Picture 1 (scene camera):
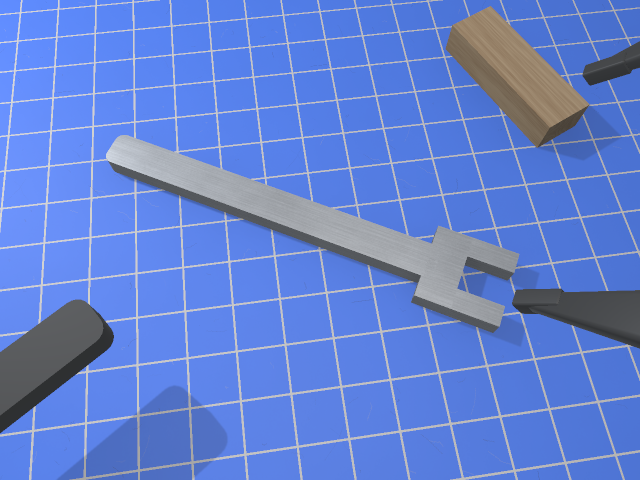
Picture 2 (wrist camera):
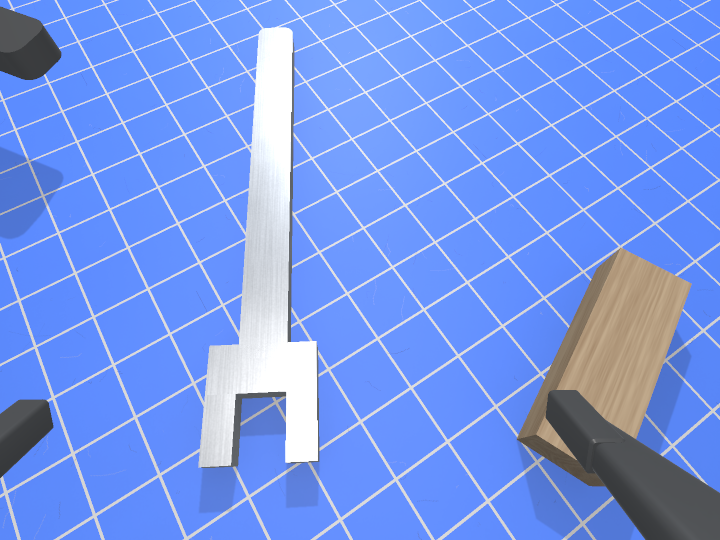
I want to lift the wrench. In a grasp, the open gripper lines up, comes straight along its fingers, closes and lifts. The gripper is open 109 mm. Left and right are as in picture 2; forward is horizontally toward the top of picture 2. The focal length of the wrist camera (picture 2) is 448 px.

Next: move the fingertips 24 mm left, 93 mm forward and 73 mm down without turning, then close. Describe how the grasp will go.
It's held firmly, and lifts cleanly.

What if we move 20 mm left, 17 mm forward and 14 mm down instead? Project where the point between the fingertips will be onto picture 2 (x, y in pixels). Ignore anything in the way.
(237, 348)

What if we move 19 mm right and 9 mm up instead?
(391, 403)
